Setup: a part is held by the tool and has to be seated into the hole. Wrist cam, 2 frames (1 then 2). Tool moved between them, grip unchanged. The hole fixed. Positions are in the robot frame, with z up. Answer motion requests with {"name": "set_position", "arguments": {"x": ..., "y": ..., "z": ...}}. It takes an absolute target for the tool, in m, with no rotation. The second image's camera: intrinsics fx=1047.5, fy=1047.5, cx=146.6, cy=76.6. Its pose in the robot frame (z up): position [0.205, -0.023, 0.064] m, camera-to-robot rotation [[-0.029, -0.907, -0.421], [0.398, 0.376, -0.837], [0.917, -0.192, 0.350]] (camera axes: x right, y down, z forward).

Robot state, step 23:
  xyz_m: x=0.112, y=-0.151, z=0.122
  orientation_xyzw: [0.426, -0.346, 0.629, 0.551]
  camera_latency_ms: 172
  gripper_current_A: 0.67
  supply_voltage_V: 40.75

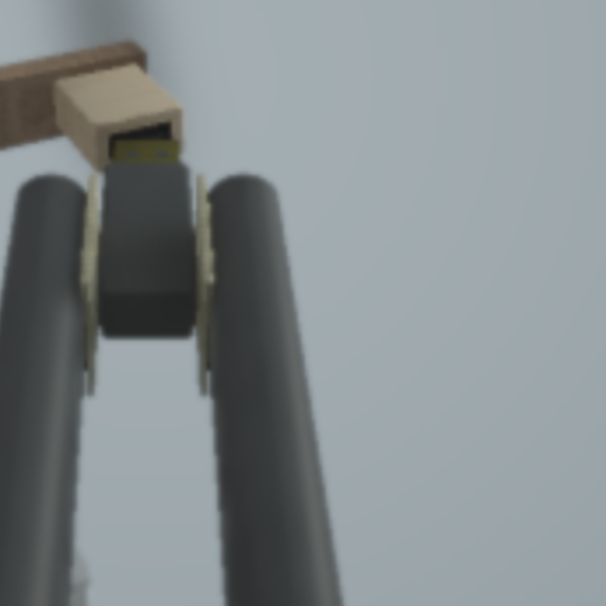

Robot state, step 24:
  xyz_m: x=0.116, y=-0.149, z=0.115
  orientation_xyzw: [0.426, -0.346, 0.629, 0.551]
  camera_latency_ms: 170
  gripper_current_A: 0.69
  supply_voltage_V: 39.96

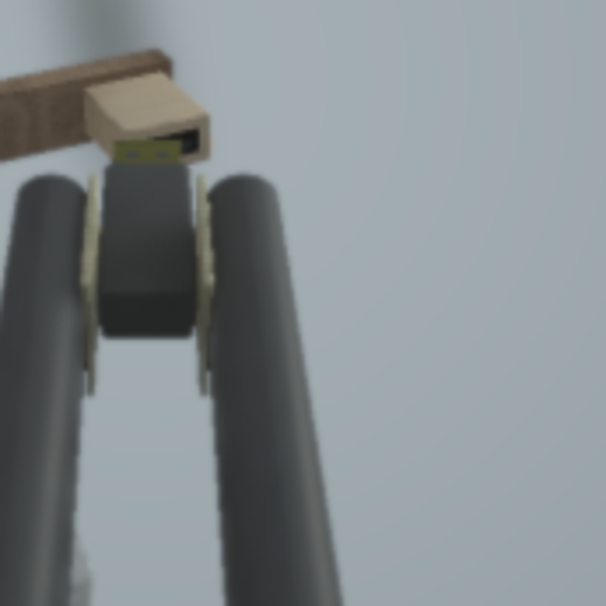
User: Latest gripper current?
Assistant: 0.69 A

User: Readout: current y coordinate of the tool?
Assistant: -0.149 m
